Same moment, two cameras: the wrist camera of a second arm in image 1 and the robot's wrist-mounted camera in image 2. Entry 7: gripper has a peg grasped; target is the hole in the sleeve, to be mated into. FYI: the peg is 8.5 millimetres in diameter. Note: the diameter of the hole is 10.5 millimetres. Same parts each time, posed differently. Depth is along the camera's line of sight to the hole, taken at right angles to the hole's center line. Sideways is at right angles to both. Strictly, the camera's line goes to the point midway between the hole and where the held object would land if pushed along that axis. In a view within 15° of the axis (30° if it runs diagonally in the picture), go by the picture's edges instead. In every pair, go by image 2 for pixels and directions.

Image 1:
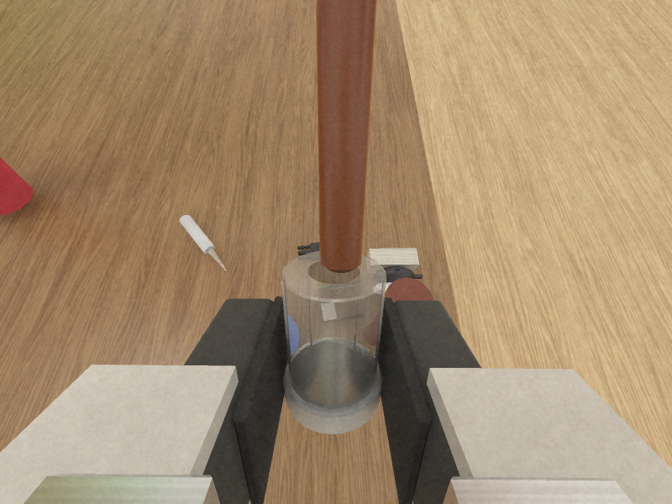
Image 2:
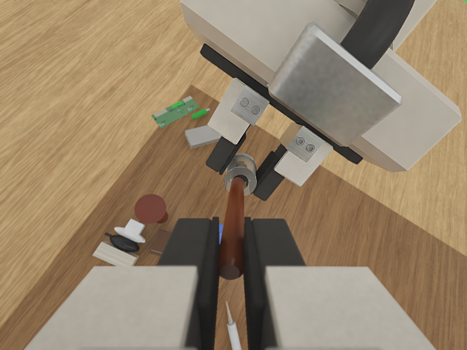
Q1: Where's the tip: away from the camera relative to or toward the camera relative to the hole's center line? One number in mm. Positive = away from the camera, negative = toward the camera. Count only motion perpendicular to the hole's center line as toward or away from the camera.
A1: 0.2

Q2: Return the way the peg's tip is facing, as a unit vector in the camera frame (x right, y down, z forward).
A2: [0.06, -0.35, 0.94]

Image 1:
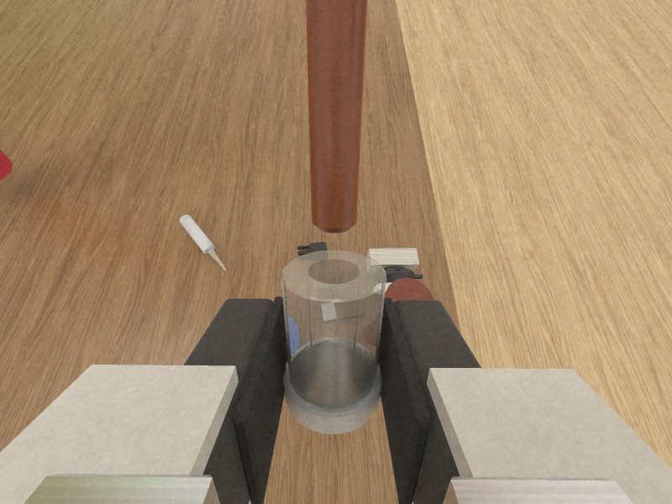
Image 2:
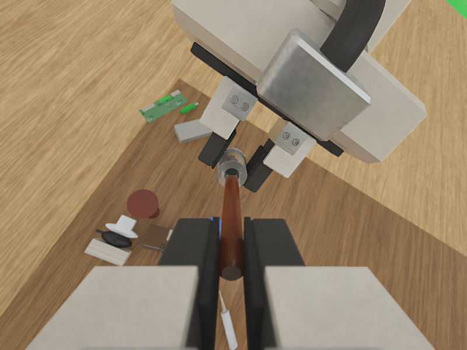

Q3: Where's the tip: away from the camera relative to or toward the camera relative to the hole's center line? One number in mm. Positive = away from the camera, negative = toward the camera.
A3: 0.0

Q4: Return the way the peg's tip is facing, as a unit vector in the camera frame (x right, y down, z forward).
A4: [0.00, -0.37, 0.93]

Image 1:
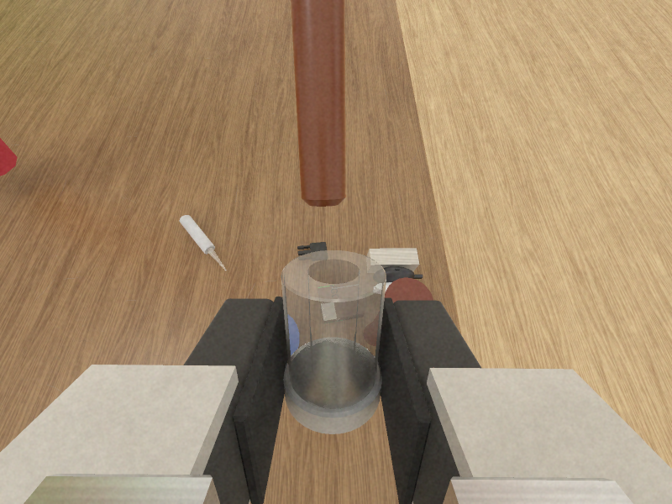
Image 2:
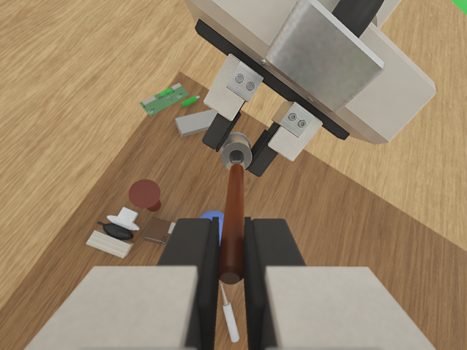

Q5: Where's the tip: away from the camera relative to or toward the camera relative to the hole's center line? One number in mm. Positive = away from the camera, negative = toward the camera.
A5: 3.8

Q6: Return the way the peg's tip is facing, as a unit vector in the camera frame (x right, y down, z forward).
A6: [0.05, -0.50, 0.87]

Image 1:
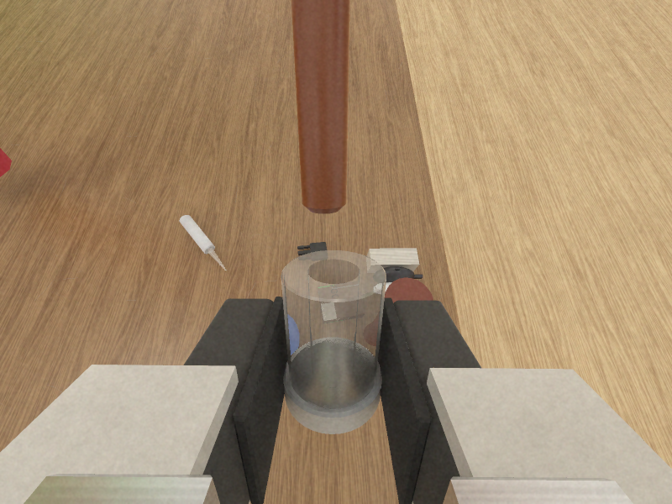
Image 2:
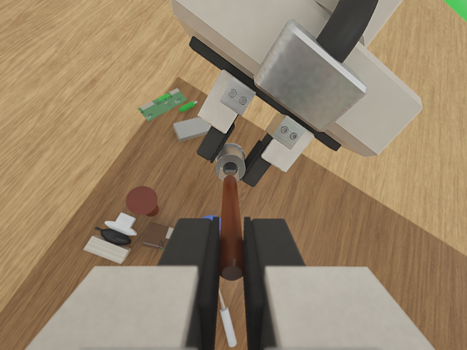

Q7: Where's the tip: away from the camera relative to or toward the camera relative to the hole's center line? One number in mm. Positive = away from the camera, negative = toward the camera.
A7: 3.9

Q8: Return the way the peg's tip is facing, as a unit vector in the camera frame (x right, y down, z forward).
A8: [-0.02, -0.37, 0.93]

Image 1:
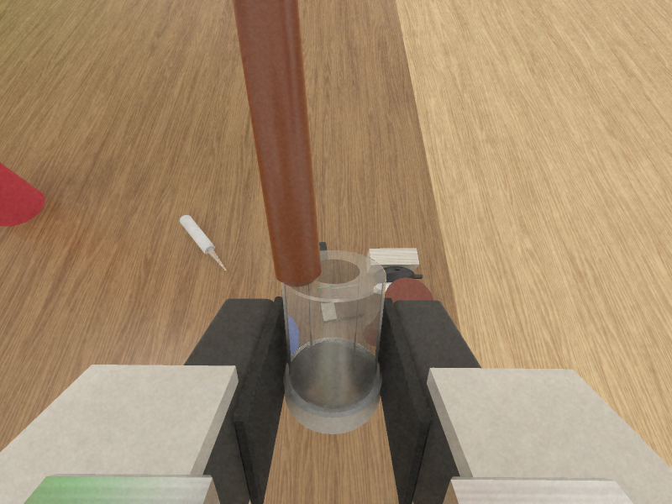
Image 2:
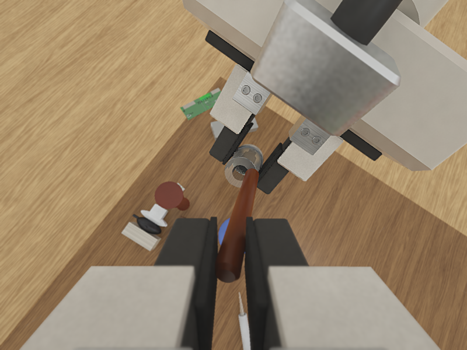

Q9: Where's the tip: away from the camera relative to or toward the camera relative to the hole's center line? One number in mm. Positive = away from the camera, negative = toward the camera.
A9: -3.3

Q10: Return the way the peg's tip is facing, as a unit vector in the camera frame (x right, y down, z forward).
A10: [0.20, -0.44, 0.87]

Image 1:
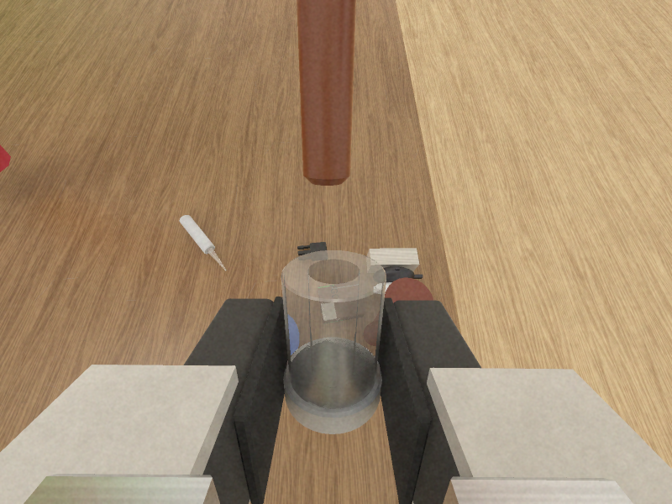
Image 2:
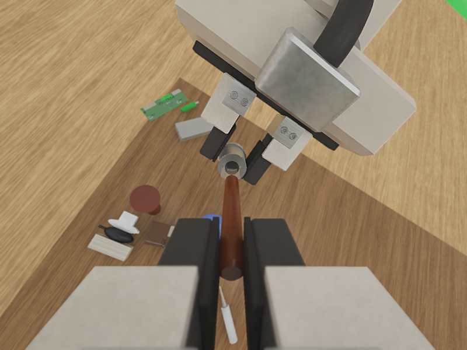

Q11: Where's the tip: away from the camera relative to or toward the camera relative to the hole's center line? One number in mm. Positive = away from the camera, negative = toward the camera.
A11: 2.8

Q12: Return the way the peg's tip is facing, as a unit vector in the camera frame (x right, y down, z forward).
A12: [0.00, -0.37, 0.93]
